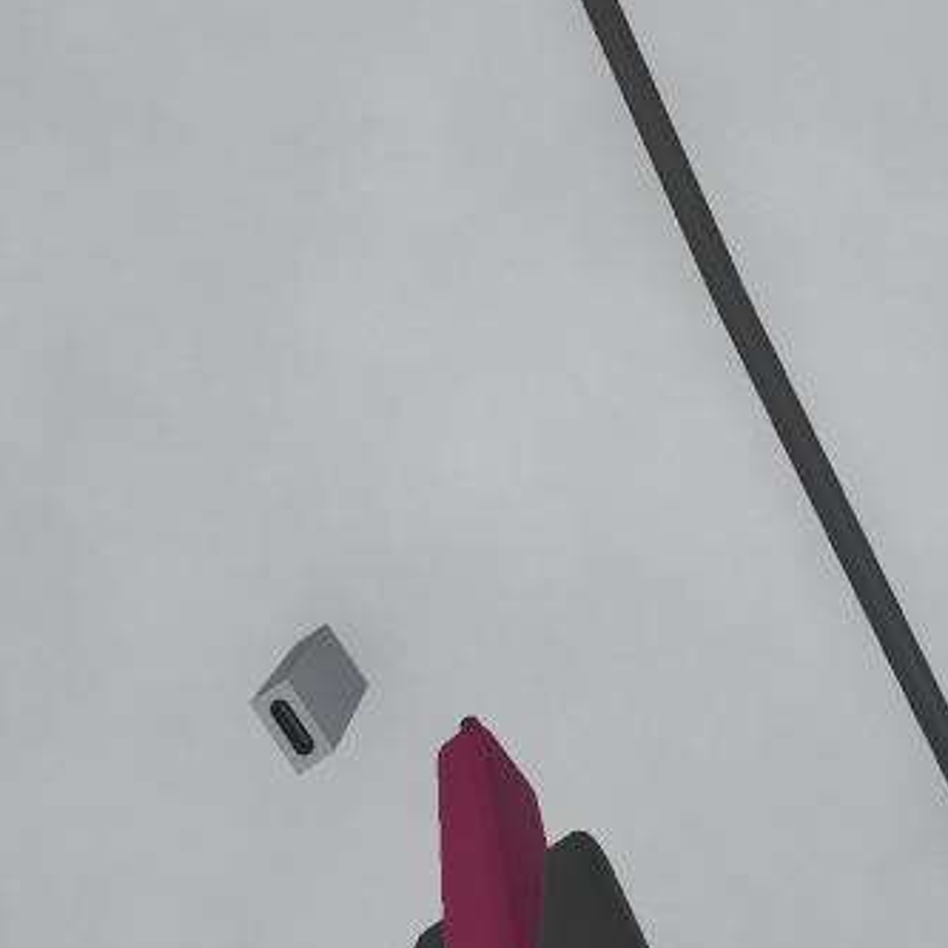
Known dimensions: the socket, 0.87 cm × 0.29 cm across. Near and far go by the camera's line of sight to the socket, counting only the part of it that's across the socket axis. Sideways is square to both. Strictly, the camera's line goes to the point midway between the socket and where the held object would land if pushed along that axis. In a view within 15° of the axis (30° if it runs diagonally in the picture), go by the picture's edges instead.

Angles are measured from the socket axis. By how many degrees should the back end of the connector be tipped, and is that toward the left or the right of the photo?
10.8°, toward the left.
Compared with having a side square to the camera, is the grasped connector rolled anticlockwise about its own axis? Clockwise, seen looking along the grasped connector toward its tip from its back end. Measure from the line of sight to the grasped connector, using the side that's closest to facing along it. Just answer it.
yes
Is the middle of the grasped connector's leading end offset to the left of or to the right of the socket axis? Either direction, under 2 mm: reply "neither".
right
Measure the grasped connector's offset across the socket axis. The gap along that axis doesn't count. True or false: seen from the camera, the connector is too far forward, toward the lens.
True
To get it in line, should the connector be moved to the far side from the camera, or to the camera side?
To the far side from the camera, 11.9 mm.
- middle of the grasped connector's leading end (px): (482, 741)
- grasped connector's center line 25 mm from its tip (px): (503, 898)
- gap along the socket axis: 5.4 mm
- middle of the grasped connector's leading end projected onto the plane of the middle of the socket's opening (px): (486, 717)
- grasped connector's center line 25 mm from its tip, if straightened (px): (452, 895)
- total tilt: 11.3 deg
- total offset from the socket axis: 26.9 mm
